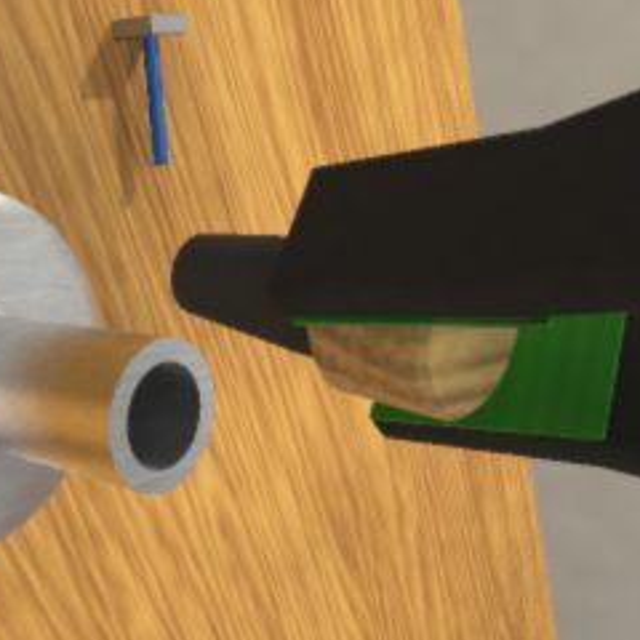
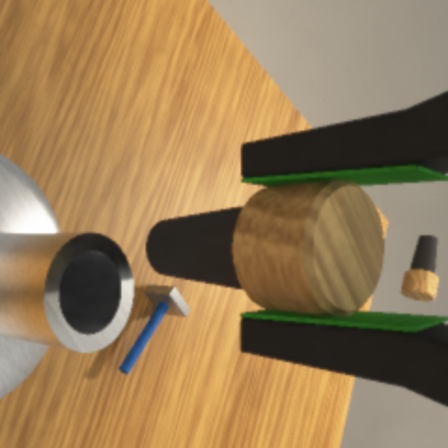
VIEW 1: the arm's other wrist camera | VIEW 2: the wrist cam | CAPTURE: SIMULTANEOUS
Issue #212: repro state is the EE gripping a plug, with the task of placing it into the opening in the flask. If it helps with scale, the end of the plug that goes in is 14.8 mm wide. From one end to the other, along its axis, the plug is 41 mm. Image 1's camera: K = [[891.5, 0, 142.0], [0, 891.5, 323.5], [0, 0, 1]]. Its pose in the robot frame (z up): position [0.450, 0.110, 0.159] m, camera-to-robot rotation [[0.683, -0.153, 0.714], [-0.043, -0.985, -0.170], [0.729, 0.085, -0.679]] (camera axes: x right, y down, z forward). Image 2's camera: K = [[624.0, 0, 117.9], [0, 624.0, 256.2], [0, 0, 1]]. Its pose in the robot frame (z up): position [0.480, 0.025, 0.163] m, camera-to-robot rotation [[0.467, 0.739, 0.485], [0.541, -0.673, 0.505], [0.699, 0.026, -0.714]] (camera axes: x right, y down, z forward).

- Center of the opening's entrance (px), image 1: (165, 416)
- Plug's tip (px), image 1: (200, 273)
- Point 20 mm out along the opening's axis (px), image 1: (285, 441)
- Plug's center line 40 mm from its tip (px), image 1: (467, 326)
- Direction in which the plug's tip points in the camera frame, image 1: [-0.66, -0.18, 0.73]
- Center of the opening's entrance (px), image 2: (91, 292)
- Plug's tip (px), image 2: (167, 247)
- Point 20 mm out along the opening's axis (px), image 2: (174, 300)
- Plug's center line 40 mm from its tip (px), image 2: (343, 248)
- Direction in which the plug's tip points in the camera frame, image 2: [-0.61, -0.01, 0.80]
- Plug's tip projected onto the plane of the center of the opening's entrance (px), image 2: (159, 247)
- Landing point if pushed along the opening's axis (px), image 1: (188, 273)
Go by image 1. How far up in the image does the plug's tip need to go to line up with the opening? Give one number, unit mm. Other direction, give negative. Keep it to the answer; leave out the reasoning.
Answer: -20
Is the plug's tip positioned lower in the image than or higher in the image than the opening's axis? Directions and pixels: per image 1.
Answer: Higher
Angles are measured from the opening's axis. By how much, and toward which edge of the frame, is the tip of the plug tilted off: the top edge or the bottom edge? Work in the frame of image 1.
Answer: 6° toward the top edge
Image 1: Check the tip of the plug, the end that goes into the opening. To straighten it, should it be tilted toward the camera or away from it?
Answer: Toward the camera
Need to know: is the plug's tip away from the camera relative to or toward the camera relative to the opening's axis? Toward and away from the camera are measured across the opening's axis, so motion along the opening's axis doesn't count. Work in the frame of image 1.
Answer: Away
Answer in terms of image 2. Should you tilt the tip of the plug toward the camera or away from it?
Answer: toward
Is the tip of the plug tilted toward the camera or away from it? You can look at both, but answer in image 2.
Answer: away
